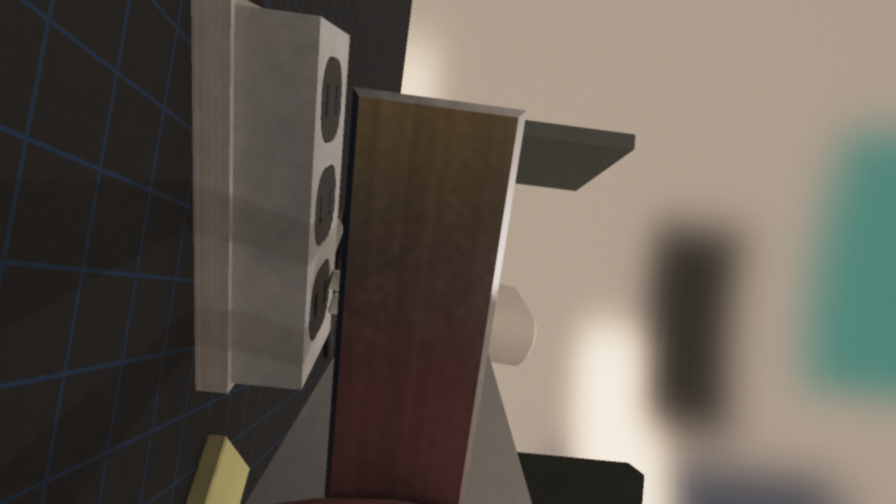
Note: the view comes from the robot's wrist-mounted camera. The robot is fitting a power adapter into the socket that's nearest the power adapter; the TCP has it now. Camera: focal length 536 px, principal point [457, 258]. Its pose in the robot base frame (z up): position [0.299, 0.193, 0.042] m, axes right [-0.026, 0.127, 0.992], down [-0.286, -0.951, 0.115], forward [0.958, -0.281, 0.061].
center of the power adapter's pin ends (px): [330, 290]
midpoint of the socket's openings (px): [320, 298]
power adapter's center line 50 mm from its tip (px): [482, 318]
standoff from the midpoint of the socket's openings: 0.0042 m
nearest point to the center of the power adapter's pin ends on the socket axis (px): [334, 300]
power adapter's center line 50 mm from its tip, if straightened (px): [499, 309]
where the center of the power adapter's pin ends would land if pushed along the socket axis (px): [315, 288]

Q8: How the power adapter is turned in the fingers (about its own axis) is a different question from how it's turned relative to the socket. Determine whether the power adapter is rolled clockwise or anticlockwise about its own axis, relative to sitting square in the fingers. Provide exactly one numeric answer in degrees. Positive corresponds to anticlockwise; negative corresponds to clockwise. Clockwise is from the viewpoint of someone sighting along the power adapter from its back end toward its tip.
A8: 12

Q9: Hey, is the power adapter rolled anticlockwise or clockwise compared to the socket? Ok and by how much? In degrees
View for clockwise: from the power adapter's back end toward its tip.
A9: anticlockwise, 10 degrees

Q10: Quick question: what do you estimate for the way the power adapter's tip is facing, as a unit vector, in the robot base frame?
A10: [-0.27, 0.18, -0.95]

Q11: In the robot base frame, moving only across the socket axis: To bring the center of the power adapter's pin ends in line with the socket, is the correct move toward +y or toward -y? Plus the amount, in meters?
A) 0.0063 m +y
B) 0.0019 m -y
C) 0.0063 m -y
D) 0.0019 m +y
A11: C

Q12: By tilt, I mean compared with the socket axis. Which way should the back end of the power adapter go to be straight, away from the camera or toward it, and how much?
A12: Toward the camera, 19 degrees.

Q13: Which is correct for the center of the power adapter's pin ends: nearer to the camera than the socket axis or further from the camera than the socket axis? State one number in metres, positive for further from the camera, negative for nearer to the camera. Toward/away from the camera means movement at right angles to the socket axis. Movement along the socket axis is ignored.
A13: -0.0098

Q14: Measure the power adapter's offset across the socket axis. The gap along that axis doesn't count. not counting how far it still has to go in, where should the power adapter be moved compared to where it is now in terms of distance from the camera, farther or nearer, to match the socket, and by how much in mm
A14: farther, 9.8 mm

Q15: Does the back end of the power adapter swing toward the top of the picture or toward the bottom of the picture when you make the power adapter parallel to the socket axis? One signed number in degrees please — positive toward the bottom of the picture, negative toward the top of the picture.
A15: -4

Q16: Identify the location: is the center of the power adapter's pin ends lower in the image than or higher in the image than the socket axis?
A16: higher

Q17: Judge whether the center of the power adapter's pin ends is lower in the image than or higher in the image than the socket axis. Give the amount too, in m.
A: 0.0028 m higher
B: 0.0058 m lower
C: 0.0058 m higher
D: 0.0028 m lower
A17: A

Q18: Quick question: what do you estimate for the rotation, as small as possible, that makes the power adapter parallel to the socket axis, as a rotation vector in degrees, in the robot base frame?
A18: [-11, -16, 0]

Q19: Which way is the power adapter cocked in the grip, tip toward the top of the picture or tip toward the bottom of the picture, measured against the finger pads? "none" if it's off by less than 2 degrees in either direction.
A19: up

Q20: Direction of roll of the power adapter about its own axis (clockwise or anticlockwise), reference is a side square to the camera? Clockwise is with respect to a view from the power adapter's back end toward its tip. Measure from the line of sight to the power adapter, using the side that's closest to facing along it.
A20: anticlockwise
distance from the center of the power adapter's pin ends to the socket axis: 0.0102 m
